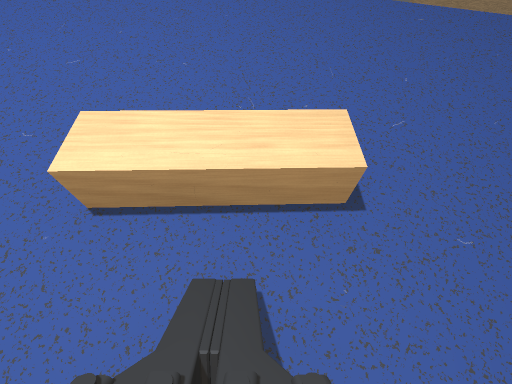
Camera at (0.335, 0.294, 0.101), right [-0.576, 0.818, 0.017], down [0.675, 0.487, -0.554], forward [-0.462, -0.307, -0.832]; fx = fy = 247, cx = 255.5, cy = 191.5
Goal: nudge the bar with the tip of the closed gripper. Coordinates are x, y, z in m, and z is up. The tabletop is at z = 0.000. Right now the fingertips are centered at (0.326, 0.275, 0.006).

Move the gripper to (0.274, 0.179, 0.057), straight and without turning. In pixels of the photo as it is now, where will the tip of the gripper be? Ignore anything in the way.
(109, 13)

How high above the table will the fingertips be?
0.057 m

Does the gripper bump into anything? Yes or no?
Yes

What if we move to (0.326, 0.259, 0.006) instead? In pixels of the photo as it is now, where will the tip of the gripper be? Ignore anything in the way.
(191, 270)

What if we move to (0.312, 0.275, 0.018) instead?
(246, 253)

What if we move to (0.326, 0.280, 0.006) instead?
(235, 304)
